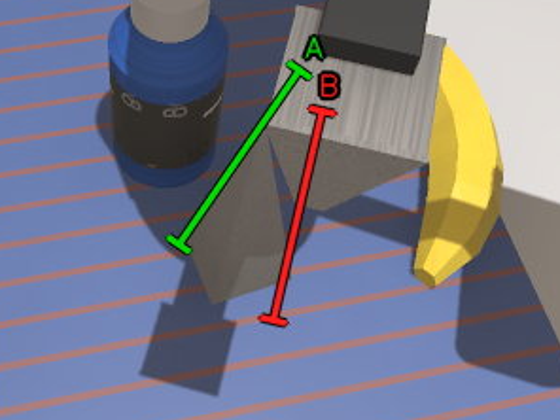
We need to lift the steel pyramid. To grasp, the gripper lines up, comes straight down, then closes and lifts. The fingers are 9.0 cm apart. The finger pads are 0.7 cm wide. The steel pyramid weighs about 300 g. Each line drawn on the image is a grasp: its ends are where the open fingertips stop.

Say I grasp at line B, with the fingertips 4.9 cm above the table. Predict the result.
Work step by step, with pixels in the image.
Open fingertips: (273, 320) and (322, 111)
Way in: clear.
Between the pads: nothing. They close 0.4 cm to the side of it.
Answer: The fingers miss it, and close on air.
